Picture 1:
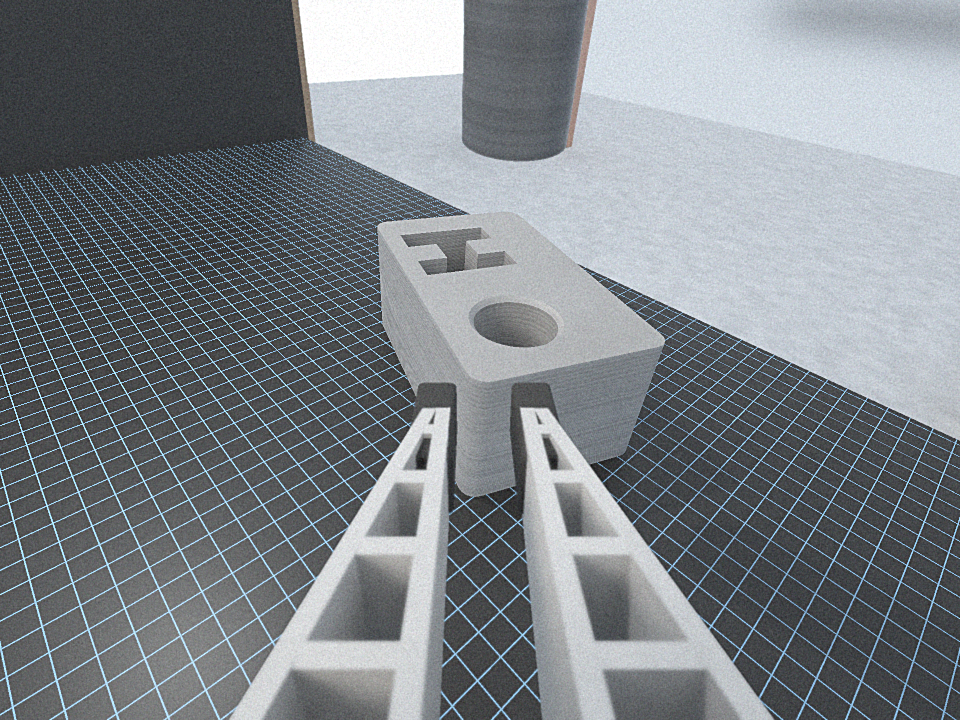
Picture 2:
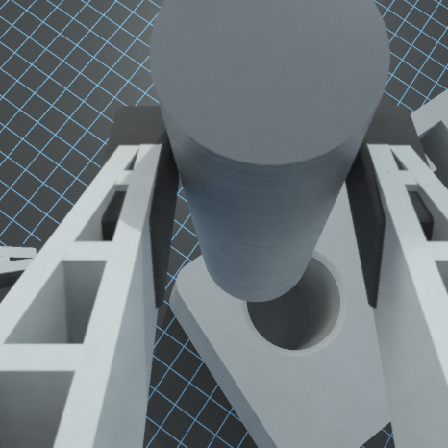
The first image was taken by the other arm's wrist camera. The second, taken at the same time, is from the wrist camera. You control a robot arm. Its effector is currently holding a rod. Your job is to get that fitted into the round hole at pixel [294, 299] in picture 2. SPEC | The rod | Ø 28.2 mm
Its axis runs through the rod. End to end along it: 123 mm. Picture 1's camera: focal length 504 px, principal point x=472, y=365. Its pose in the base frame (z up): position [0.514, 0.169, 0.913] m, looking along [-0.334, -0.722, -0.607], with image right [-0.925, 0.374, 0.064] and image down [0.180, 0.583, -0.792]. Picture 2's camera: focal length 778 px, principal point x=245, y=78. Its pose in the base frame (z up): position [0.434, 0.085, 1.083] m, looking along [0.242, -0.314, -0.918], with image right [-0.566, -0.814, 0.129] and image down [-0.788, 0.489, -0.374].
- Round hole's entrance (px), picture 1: x=516, y=319
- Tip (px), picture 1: x=514, y=139
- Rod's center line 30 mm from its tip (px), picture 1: x=525, y=4
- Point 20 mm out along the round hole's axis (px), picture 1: x=522, y=273
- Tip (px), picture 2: x=256, y=246
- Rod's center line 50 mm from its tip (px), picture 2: x=259, y=200
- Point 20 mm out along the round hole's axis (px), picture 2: x=306, y=292
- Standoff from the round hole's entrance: 70.3 mm
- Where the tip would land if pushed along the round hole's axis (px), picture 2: x=227, y=282
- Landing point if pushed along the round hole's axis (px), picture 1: x=491, y=351
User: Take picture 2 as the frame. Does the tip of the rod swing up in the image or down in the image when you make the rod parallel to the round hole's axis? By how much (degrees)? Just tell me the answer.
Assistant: Up, 1°
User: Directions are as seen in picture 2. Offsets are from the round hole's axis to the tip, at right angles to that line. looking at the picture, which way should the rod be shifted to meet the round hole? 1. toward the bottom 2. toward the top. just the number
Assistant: 1
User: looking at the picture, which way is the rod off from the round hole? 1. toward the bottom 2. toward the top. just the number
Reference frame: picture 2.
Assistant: 2
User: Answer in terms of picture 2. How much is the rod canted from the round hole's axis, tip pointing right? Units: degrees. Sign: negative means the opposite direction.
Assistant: +7
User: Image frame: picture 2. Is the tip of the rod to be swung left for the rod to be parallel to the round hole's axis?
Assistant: Yes
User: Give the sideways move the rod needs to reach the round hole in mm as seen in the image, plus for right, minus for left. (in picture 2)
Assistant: +23.6 mm
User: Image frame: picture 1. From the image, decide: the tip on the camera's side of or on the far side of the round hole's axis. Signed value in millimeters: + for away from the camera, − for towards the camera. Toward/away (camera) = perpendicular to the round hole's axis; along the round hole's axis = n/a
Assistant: -22.9
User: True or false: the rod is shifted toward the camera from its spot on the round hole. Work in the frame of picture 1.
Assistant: True
